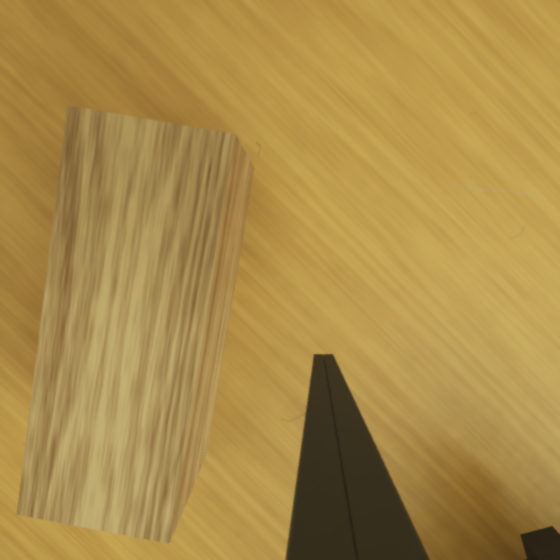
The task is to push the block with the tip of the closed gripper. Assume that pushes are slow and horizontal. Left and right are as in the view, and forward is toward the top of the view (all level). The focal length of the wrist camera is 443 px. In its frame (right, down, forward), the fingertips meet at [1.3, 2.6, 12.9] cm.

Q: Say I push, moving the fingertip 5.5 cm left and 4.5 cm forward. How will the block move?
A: It slides, and turns counterclockwise by about 25° (seen from above).

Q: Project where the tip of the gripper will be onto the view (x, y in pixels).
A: [132, 216]

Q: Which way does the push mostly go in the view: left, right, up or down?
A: left

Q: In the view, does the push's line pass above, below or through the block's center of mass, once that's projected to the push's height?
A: Above it
